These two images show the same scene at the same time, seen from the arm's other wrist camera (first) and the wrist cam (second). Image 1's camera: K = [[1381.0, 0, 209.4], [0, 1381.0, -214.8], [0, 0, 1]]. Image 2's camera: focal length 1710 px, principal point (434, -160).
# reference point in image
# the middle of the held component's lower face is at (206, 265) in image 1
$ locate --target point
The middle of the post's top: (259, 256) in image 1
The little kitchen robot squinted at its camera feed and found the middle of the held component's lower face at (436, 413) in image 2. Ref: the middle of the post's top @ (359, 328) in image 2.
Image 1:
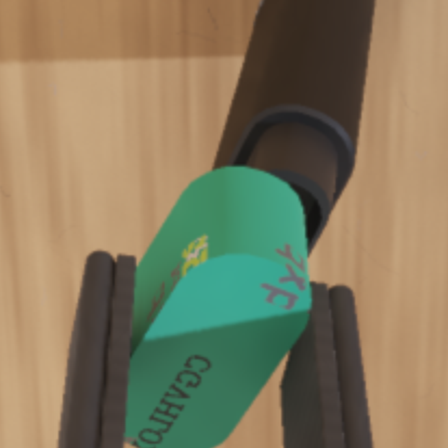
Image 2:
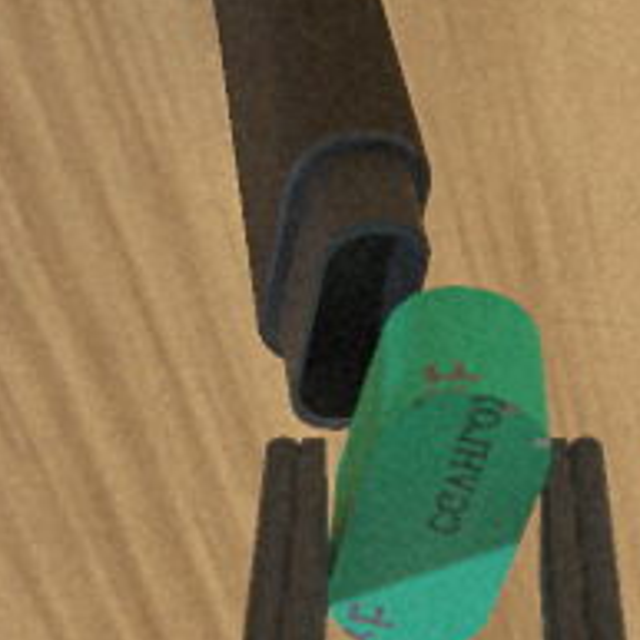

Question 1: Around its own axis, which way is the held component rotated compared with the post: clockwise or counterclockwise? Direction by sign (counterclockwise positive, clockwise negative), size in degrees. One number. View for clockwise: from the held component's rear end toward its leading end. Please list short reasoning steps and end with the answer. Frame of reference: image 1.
Across its leading end, its midline runs from (149, 243) to (262, 287)
Matched to the post, that would run from (147, 247) to (264, 283)
So it's rolled about 4° clockwise
=> -4
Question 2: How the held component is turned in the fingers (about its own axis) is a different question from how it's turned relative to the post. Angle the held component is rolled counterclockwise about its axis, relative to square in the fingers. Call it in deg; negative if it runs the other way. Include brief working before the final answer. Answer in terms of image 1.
Across its leading end, its midline runs from (149, 243) to (262, 287)
Square in the fingers, that would run from (144, 256) to (268, 274)
So it's rolled about 16° clockwise
=> -16
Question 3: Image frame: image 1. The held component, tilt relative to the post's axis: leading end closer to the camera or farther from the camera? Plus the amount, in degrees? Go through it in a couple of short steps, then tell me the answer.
Leading end at (206, 265)
10 mm back along its center line: (206, 333)
If it were straight, that would be at (190, 325)
The difference has a component of 4.6 px farther from the camera
At about 7.51 px/mm, that's 4.6 / 7.51 = 0.6 mm
Its rear end leans asin(0.6 / 10) = 3° that way, so its leading end points closer to the camera
=> Closer, 3 deg
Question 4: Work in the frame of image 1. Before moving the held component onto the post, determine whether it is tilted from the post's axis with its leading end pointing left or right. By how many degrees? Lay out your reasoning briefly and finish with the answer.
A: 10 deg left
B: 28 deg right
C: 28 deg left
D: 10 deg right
Leading end at (206, 265)
10 mm back along its center line: (206, 333)
If it were straight, that would be at (190, 325)
The difference has a component of 17.2 px right
At about 9.37 px/mm, that's 17.2 / 9.37 = 1.8 mm
Its rear end leans asin(1.8 / 10) = 10° that way, so its leading end points left
=> A
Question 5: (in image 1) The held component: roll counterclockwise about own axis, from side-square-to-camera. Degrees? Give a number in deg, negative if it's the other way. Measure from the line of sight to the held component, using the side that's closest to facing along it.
-26
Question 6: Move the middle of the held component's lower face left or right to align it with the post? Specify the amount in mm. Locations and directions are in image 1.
Right, 5.8 mm
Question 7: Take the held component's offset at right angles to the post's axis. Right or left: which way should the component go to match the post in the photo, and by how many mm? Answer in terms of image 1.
Right, 5.8 mm
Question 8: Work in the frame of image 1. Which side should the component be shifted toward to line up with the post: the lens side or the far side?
the far side
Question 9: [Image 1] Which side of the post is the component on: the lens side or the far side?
the lens side
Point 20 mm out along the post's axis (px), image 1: (234, 375)
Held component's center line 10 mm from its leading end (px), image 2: (436, 496)
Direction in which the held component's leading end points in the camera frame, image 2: [0.00, -0.41, 0.91]
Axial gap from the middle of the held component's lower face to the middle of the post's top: 8.4 mm
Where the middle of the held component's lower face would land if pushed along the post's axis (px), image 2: (419, 347)
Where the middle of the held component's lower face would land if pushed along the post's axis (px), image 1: (218, 220)
